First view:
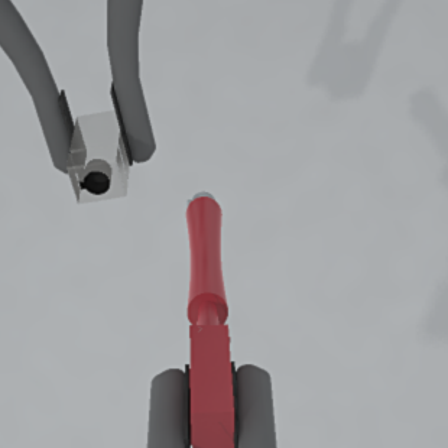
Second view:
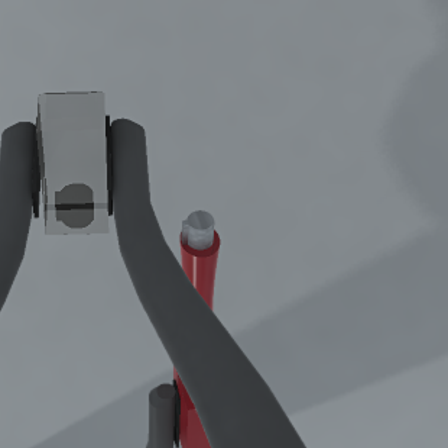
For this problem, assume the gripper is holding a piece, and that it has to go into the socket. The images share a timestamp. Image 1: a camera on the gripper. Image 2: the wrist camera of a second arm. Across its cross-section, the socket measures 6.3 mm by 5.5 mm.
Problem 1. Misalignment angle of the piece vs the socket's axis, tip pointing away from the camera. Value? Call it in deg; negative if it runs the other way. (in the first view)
1
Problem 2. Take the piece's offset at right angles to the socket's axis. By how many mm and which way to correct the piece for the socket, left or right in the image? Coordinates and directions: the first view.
22 mm left
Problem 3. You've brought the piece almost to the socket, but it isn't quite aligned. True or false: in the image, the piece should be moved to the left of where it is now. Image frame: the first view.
True
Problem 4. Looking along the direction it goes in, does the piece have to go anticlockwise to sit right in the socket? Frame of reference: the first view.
Yes
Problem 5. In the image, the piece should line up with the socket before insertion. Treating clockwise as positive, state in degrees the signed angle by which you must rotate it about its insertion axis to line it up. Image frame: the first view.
-10°
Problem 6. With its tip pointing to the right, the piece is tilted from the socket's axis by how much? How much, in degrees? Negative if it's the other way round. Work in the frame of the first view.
-1
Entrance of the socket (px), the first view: [96, 183]
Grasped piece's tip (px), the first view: [203, 201]
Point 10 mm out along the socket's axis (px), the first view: [92, 209]
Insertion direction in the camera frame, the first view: [-0.04, -0.66, 0.75]
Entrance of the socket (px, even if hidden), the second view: [77, 216]
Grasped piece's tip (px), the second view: [200, 219]
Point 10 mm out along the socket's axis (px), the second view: [80, 257]
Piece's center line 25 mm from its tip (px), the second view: [197, 312]
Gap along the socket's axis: 6 mm
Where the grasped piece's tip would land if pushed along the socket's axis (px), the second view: [202, 193]
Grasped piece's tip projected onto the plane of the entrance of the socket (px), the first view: [203, 185]
